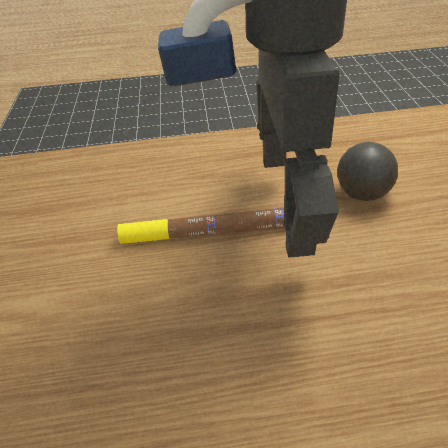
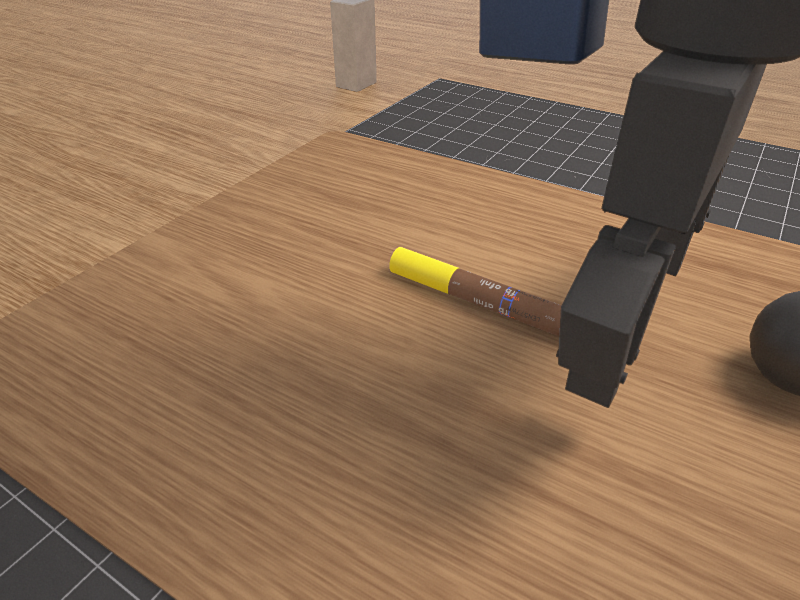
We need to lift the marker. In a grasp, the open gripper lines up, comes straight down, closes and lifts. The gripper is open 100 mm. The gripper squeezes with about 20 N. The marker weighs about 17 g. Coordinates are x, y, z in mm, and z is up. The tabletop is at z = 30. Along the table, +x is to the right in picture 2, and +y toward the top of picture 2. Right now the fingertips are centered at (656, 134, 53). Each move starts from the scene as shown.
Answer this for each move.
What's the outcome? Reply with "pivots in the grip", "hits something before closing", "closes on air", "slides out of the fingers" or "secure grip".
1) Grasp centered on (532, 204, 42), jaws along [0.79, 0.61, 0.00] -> slides out of the fingers
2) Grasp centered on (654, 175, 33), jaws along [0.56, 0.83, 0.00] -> secure grip
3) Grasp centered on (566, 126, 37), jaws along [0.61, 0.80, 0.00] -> hits something before closing
